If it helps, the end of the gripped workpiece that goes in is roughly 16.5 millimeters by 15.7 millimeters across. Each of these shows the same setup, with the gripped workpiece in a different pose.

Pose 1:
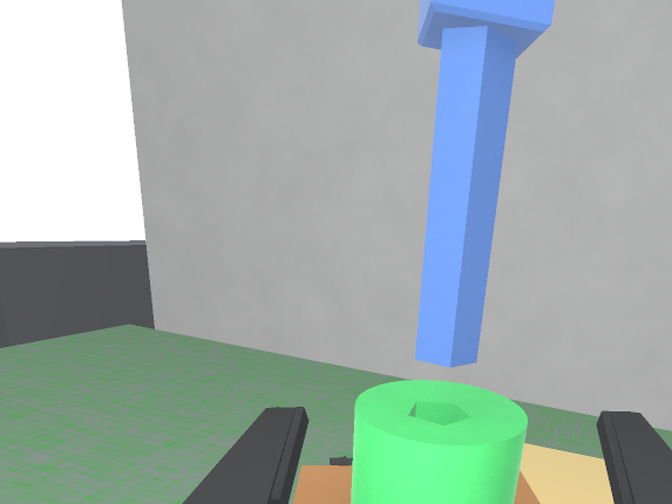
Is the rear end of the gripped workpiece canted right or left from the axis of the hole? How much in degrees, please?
0 degrees
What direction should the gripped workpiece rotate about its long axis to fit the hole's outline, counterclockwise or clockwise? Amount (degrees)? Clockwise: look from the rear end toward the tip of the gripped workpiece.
0 degrees
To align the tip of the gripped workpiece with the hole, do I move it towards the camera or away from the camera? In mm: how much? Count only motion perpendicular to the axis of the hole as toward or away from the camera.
0.0 mm
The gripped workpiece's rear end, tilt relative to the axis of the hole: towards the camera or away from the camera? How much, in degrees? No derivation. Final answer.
0 degrees
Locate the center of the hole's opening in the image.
[438, 412]
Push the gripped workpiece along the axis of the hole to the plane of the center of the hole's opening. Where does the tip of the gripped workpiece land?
[438, 412]

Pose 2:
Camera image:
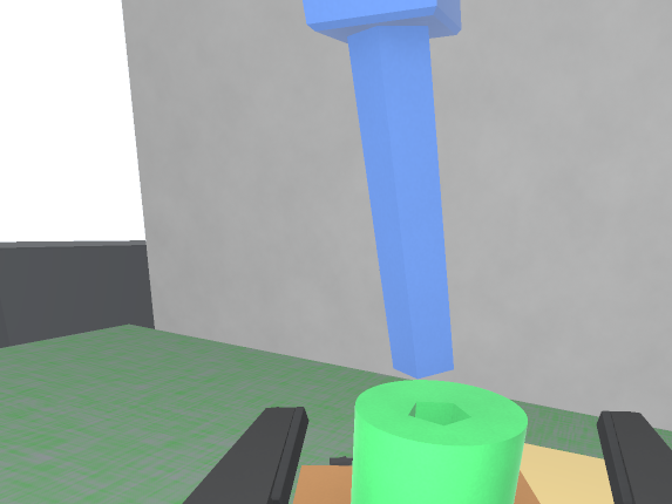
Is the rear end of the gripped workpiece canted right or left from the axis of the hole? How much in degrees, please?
10 degrees left
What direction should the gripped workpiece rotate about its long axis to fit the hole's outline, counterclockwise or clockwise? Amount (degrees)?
21 degrees counterclockwise
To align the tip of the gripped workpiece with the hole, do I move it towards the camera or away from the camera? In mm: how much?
0.8 mm away
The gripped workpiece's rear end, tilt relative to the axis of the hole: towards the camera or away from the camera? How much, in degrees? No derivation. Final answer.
8 degrees towards
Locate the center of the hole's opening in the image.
[438, 412]
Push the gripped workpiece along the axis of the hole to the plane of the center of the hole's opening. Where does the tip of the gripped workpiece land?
[421, 411]

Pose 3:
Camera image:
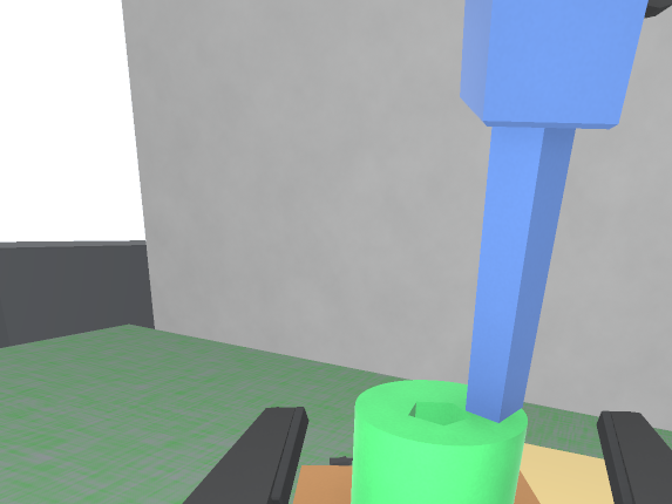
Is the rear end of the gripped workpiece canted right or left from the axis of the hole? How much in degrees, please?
1 degree left
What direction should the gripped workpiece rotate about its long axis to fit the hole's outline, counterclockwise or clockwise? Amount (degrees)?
0 degrees
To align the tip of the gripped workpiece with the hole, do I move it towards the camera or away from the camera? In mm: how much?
5.0 mm towards
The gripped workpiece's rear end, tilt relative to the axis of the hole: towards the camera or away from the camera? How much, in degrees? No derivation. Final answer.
20 degrees towards
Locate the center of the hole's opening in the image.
[438, 412]
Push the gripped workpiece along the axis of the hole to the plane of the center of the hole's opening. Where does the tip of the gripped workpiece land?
[490, 412]

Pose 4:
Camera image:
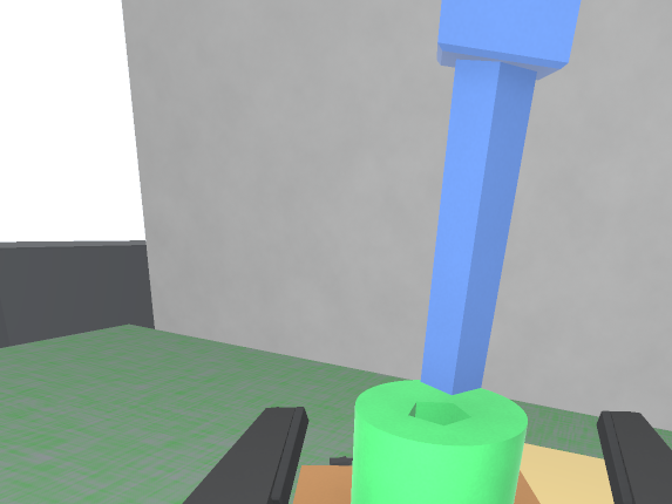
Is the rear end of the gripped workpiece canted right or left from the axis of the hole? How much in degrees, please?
1 degree right
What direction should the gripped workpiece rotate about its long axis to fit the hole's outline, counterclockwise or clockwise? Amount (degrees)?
7 degrees counterclockwise
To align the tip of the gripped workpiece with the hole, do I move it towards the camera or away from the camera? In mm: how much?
0.9 mm towards
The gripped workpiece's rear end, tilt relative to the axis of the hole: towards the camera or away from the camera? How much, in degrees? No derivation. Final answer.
8 degrees towards
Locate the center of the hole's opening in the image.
[438, 412]
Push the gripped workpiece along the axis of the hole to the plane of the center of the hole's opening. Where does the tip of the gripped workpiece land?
[447, 411]

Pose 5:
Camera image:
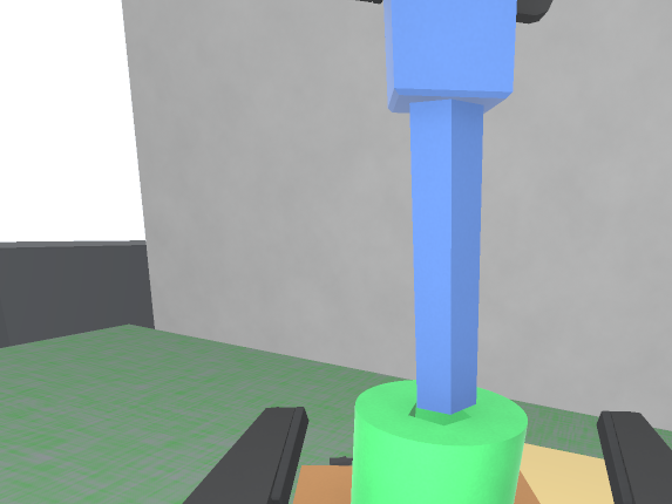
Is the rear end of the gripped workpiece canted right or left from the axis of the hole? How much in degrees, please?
6 degrees left
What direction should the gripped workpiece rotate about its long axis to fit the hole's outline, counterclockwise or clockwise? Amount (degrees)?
0 degrees
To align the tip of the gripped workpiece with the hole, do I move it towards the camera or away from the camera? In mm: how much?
1.6 mm towards
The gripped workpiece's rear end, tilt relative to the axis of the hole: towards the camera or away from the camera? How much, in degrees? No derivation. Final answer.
2 degrees towards
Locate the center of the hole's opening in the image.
[438, 412]
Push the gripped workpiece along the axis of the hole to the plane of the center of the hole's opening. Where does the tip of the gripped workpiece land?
[444, 410]

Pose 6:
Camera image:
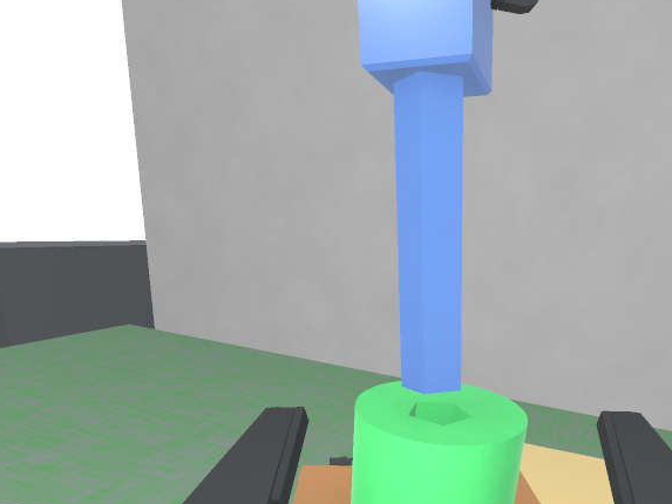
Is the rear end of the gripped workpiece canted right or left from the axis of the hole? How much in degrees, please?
6 degrees left
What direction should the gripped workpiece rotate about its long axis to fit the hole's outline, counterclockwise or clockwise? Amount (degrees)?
24 degrees counterclockwise
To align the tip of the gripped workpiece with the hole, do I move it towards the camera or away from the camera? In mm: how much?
0.9 mm away
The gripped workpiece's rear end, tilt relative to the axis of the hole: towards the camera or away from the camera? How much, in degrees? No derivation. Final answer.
4 degrees away
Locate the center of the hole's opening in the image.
[438, 412]
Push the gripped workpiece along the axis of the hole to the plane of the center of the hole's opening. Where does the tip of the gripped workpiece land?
[430, 412]

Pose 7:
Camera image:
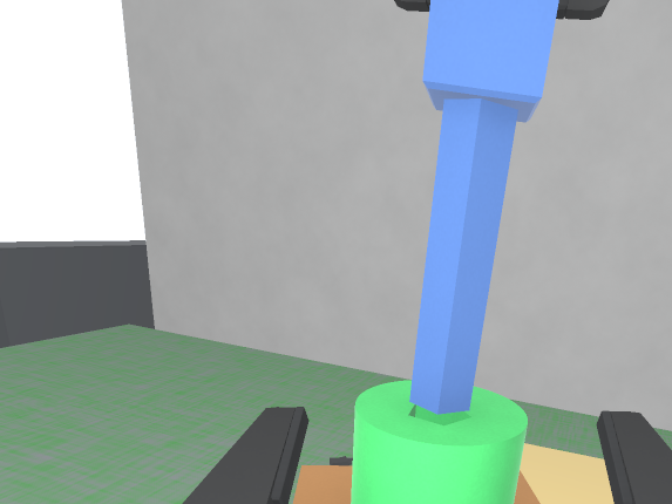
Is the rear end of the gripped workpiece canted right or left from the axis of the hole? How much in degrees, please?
2 degrees right
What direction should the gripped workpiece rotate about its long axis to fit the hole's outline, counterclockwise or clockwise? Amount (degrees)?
13 degrees counterclockwise
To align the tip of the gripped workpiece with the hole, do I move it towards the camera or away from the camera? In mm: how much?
0.1 mm towards
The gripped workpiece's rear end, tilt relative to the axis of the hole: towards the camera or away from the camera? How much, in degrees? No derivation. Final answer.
1 degree towards
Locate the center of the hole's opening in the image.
[438, 412]
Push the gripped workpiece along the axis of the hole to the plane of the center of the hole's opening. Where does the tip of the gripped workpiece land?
[439, 412]

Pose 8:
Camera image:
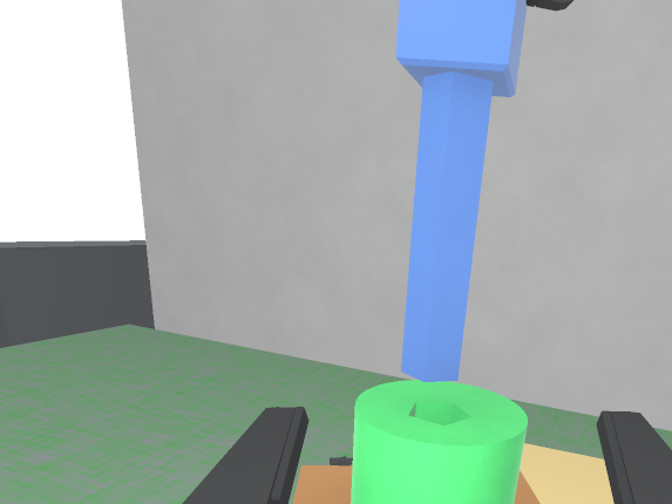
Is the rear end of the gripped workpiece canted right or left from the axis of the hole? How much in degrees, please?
0 degrees
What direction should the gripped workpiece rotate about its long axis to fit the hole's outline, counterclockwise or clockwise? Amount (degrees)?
21 degrees counterclockwise
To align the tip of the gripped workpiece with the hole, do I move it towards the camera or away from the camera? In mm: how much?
7.0 mm towards
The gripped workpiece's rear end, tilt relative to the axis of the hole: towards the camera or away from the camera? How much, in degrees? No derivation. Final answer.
0 degrees
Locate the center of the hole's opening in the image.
[438, 412]
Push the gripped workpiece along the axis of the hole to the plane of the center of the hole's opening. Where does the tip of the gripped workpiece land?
[428, 402]
